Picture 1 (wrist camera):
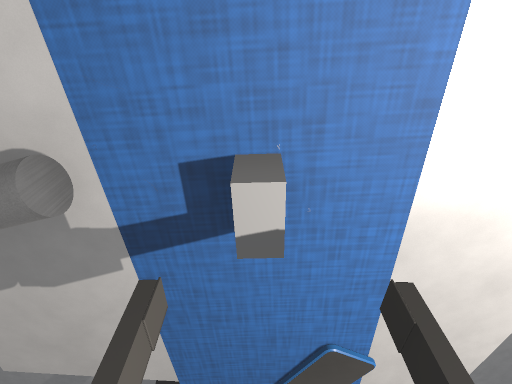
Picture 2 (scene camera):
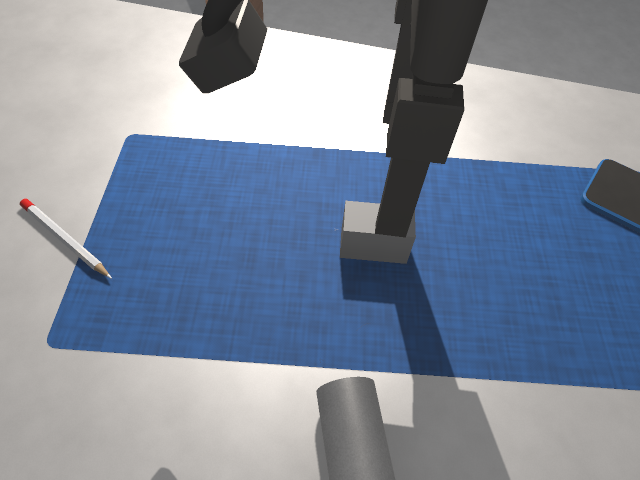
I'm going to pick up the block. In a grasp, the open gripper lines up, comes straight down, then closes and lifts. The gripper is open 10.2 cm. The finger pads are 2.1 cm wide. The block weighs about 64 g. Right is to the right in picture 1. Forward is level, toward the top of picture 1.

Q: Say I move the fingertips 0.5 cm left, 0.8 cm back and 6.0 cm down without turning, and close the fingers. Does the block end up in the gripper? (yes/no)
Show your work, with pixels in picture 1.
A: Open fingertips: (185, 226) and (338, 227)
Their height above the table: 2.9 cm
Way in: clear.
The fingers overlap it by 1.1 cm from their tips.
Width at the pads: 3.1 cm
Once gripped, the pads press on it head-on.
Weight: about 64 g
Center of mass: (259, 205), 1.1 cm horizontally from the middle of where it's gripped
The pads can hold that.
Answer: yes
